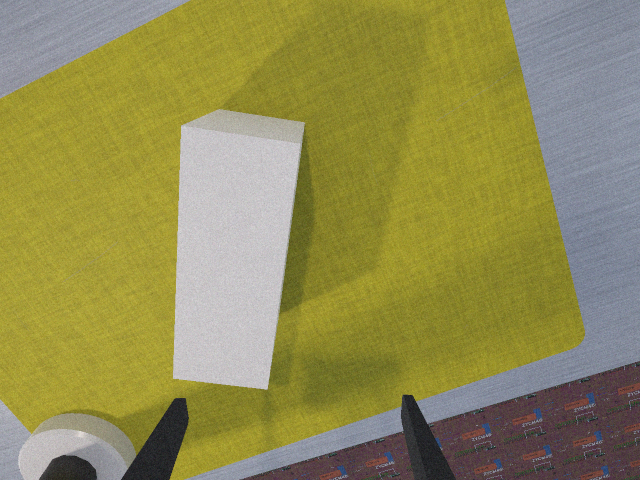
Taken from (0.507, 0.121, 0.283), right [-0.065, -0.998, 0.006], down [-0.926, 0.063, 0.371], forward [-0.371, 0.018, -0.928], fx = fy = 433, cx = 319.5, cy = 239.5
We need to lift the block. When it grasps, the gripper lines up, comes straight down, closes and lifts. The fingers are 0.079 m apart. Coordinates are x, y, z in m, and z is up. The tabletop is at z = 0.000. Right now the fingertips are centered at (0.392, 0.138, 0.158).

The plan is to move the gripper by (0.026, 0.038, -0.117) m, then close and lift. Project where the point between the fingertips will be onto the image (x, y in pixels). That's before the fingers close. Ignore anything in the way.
(236, 234)

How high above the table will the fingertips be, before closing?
0.041 m

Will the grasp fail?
No.
